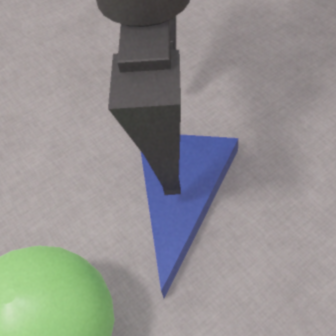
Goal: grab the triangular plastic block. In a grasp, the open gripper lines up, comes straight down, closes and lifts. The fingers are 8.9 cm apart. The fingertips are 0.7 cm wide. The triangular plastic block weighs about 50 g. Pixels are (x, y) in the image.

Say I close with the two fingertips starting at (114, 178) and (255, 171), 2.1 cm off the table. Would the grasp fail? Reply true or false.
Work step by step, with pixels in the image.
Way in: clear.
Between the pads: nothing. They close 0.6 cm short of it.
Answer: true
